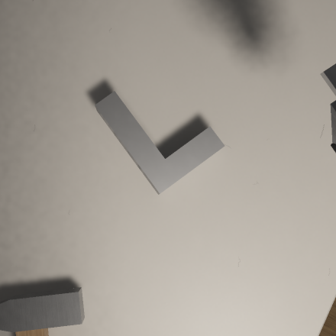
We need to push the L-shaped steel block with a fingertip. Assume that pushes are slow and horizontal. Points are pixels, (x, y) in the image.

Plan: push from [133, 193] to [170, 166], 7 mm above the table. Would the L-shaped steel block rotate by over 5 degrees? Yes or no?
Yes
